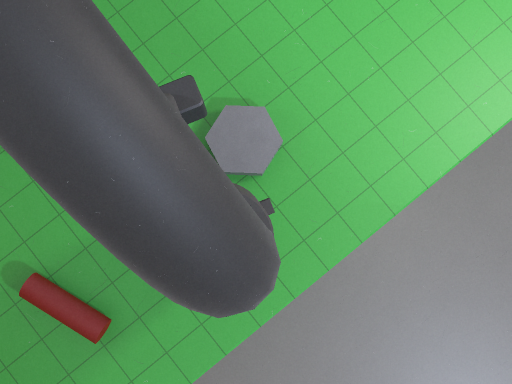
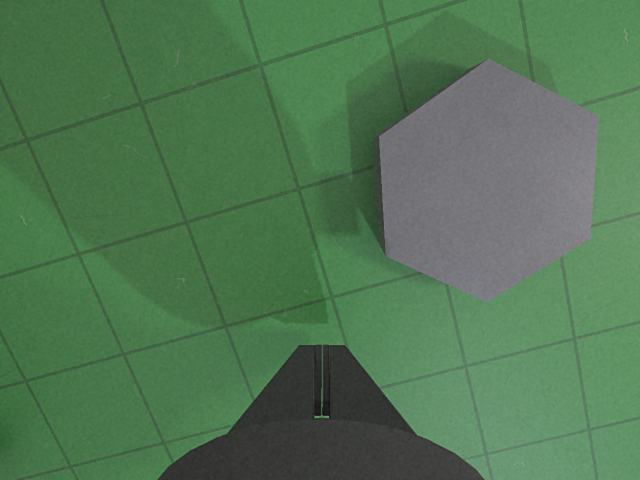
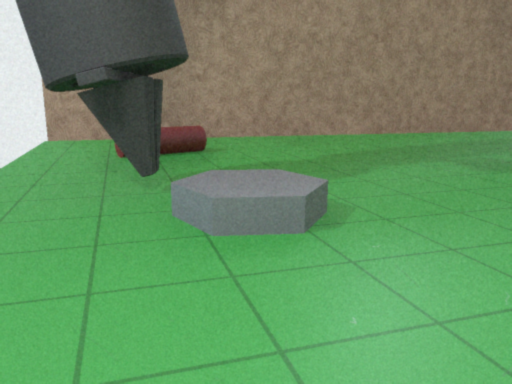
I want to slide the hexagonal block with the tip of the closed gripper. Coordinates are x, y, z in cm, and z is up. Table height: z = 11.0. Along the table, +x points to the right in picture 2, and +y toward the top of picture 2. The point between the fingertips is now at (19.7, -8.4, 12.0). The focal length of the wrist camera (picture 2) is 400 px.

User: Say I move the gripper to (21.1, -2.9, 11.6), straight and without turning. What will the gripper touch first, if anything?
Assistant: The hexagonal block

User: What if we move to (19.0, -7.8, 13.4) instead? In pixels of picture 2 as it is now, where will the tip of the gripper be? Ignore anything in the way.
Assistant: (301, 355)
